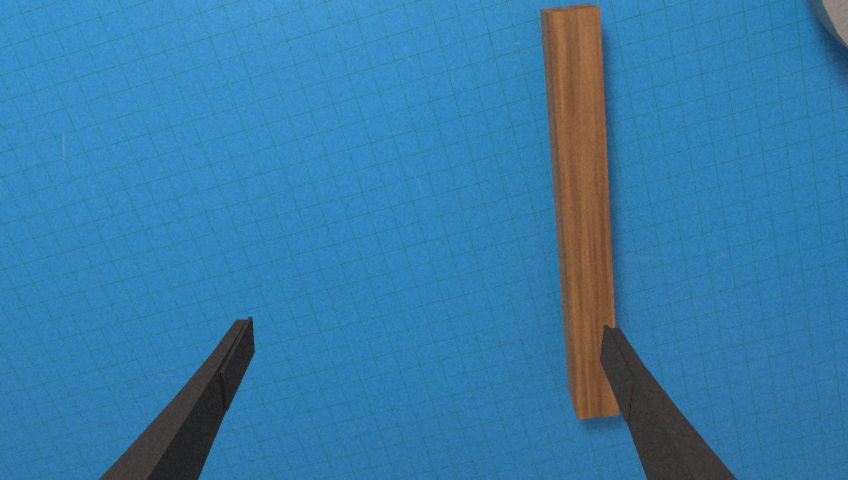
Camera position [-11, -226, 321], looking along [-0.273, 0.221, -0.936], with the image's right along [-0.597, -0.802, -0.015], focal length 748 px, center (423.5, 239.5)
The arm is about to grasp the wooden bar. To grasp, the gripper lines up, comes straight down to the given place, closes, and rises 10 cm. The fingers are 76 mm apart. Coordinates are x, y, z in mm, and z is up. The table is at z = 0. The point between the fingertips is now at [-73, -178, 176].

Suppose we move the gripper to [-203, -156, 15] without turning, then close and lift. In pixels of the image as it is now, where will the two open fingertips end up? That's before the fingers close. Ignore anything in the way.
[476, 398] and [637, 402]

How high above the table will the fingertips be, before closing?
15 mm

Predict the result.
It's held firmly, and lifts cleanly.

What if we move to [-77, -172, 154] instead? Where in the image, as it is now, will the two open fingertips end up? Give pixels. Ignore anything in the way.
[266, 320] and [570, 327]

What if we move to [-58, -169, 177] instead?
[173, 309] and [526, 318]

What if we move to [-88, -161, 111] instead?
[290, 301] and [535, 307]

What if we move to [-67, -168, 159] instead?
[219, 307] and [535, 315]
